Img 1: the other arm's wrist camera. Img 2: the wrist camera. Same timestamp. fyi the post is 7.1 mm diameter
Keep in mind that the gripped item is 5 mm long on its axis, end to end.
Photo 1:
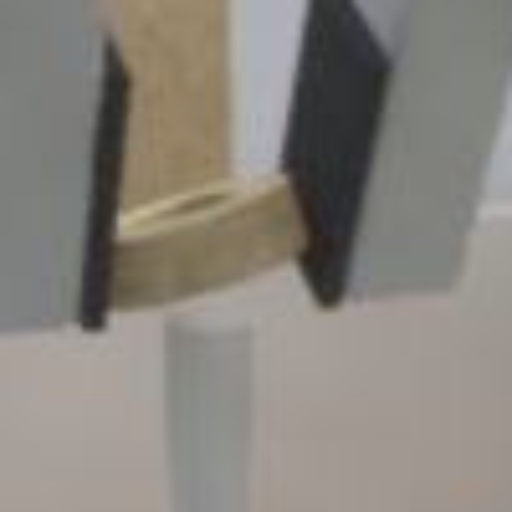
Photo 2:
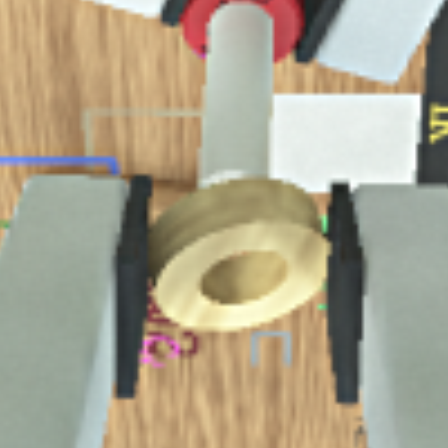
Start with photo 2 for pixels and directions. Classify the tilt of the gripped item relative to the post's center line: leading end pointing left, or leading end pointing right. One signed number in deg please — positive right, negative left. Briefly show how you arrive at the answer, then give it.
Leading end at (231, 231)
10 mm back along its center line: (255, 317)
If it were straight, that would be at (227, 310)
The difference has a component of 28.5 px right
At about 10.87 px/mm, that's 28.5 / 10.87 = 2.6 mm
Its back end leans asin(2.6 / 10) = 15° that way, so its leading end points left
Final answer: -15

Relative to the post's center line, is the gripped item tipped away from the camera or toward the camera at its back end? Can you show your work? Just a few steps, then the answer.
If it were straight, the gripped item would be seen about 46° from end-on
It's seen about 55° from end-on
Its back end leans 55 - 46 = 9° away from the camera, so its leading end points toward the camera
Final answer: Away

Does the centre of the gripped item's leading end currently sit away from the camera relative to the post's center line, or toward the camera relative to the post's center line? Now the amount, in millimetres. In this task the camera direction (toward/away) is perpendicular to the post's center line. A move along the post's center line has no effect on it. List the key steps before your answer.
Photo 2: leading end at (231, 231), post at (233, 197)
Photo 1: leading end at (202, 276), post at (208, 318)
Let g be the gap along the axis, d the offset away from photo 2's camera, and s the offset to the right in photo 2
s ≈ 0.0 mm
In photo 2 it looks 3.3 mm out along the axis: 0.7 g + 0.71 d = 3.3
In photo 1 it looks 3.3 mm out along the axis: 0.97 g + 0.24 d - 0.07 s = 3.3
Solving: g = 3.0 mm, d = 1.7 mm
Final answer: Away, 1.7 mm
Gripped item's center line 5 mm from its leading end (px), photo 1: (184, 214)
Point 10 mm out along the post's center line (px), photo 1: (208, 191)
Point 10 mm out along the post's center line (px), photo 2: (230, 273)
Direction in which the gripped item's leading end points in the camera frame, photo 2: [-0.22, -0.74, 0.64]
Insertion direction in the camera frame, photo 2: [0.04, -0.65, 0.76]
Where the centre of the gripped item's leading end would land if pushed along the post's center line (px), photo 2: (232, 209)
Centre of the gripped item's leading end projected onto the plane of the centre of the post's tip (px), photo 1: (203, 313)
